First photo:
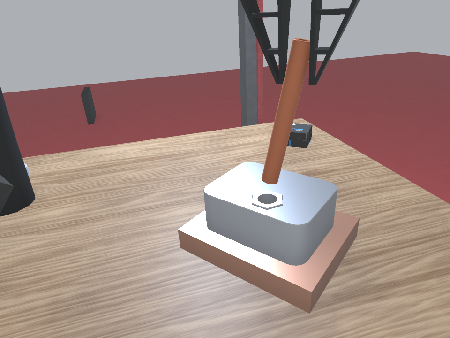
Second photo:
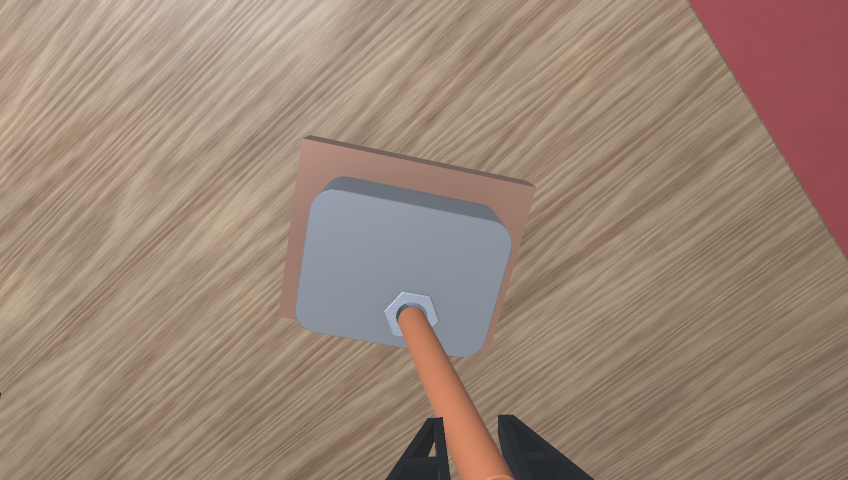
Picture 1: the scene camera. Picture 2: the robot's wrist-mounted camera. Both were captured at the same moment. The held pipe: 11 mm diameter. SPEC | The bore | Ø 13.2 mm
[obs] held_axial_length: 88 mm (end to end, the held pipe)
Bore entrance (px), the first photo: (267, 198)
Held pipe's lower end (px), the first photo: (269, 179)
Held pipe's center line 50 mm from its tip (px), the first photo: (286, 108)
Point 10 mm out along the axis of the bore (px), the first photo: (267, 185)
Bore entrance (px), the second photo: (411, 316)
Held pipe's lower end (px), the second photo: (411, 319)
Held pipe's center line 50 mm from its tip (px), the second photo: (446, 393)
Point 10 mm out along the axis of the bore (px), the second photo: (411, 328)
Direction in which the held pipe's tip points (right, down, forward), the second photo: [-0.23, -0.27, 0.94]
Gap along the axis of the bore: 1.2 cm
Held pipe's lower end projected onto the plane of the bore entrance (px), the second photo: (411, 306)
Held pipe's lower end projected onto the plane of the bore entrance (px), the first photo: (269, 195)
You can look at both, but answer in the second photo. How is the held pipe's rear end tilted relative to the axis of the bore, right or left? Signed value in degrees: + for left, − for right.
-11
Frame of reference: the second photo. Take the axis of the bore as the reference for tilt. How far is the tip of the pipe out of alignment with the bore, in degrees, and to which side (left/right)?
11 degrees, left
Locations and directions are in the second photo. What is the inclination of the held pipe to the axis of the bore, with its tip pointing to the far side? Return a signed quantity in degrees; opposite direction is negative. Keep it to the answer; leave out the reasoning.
+1
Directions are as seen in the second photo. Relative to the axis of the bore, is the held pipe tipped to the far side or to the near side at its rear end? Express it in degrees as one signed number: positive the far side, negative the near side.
-1
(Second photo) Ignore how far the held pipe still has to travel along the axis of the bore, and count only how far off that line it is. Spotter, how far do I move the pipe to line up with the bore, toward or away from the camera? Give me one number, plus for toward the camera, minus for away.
-5 mm
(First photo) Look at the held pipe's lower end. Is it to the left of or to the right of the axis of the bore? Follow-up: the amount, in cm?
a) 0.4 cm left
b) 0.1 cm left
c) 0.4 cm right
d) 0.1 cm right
d
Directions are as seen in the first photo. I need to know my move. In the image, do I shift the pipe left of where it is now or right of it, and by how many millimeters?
Left of it, 1 mm
